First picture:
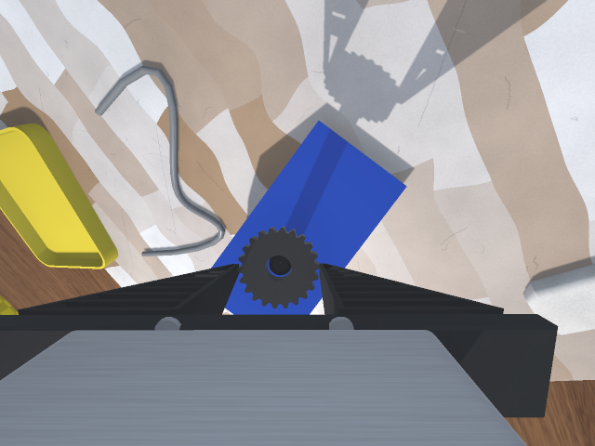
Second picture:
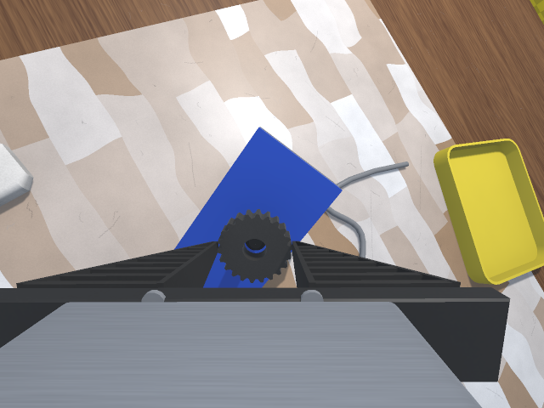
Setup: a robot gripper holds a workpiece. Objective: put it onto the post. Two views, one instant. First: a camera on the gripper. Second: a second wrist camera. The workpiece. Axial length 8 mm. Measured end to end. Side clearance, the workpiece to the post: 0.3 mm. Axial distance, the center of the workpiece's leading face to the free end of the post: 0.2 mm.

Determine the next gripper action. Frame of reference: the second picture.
It's lined up and straight, so slide it straight on.
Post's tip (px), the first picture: (280, 264)
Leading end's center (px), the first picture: (279, 264)
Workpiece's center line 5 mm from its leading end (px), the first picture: (278, 267)
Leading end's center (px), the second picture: (255, 242)
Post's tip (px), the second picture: (255, 242)
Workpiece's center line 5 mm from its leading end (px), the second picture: (255, 247)
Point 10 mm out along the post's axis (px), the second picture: (254, 251)
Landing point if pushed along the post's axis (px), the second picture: (255, 242)
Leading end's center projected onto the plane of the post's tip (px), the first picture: (279, 264)
